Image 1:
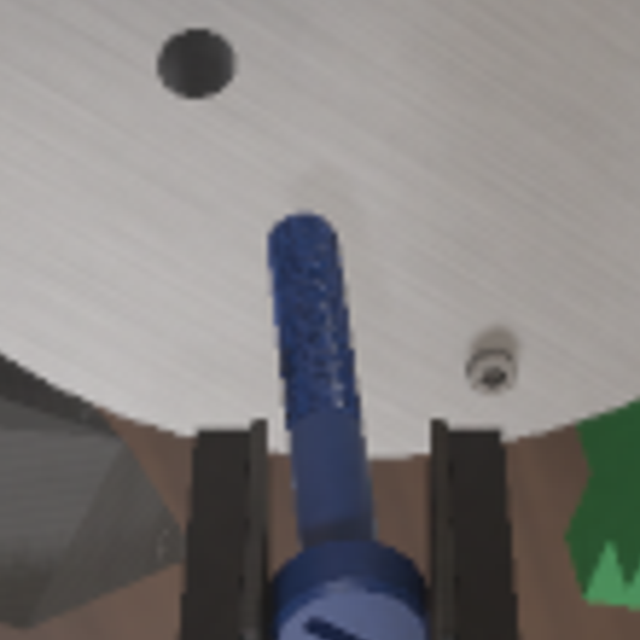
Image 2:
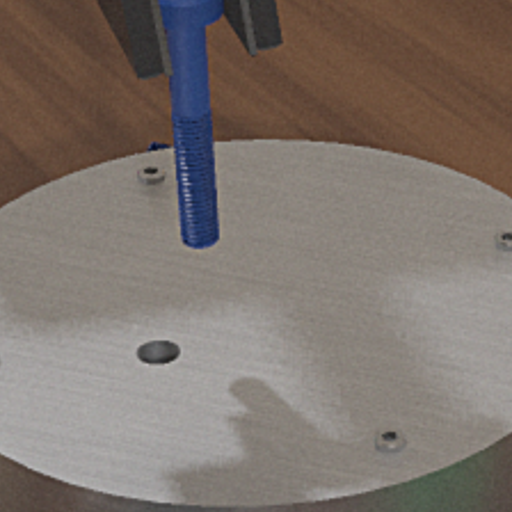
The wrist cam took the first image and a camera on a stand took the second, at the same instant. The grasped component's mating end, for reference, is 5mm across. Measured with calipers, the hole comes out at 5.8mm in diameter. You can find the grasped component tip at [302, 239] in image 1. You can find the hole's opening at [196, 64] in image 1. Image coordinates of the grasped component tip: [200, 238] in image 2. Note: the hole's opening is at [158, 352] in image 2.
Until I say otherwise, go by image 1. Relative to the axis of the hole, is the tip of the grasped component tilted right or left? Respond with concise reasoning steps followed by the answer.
Tip at [302, 239]
30 mm back along its center line: [339, 548]
If it were straight, that would be at [356, 522]
The difference has a component of 21.0 px left
At about 16.86 px/mm, that's 21.0 / 16.86 = 1.2 mm
Its tail end leans asin(1.2 / 30) = 2° that way, so its tip points right
So: Right
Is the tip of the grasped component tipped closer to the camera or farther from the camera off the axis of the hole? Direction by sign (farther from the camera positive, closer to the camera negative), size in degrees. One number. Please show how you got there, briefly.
Tip at [302, 239]
30 mm back along its center line: [339, 548]
If it were straight, that would be at [356, 522]
The difference has a component of 24.2 px farther from the camera
At about 12.75 px/mm, that's 24.2 / 12.75 = 1.9 mm
Its tail end leans asin(1.9 / 30) = 4° that way, so its tip points closer to the camera
So: -4
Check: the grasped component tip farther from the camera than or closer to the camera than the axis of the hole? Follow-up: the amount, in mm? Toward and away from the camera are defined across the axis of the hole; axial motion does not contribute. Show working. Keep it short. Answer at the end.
Image 1: tip at [302, 239], hole at [196, 64]
Image 2: tip at [200, 238], hole at [158, 352]
Let g be the gap along the axis, d the offset away from image 1's camera, and s the offset to the right in image 1
s ≈ 5.2 mm
In image 1 it looks 12.7 mm out along the axis: 0.5 g + 0.86 d - 0.02 s = 12.7
In image 2 it looks 14.3 mm out along the axis: 0.82 g - 0.54 d + 0.18 s = 14.3
Solving: g = 18.9 mm, d = 3.9 mm
So: 3.9 mm farther
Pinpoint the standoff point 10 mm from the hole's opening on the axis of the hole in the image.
[207, 136]
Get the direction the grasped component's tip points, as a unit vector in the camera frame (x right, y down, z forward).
[-0.09, -0.68, 0.73]
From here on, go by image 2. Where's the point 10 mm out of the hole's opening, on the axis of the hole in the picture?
[154, 289]
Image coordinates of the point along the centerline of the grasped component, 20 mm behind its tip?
[191, 108]
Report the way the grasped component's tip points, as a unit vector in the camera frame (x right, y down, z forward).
[-0.07, 0.81, 0.58]
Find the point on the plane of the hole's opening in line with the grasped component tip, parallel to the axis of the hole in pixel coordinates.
[206, 357]
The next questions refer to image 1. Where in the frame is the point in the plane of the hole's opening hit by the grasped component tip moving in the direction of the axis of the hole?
[274, 98]
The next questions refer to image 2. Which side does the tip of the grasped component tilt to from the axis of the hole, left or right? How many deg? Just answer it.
1° right
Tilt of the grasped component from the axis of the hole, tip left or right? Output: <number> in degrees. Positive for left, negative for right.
-1
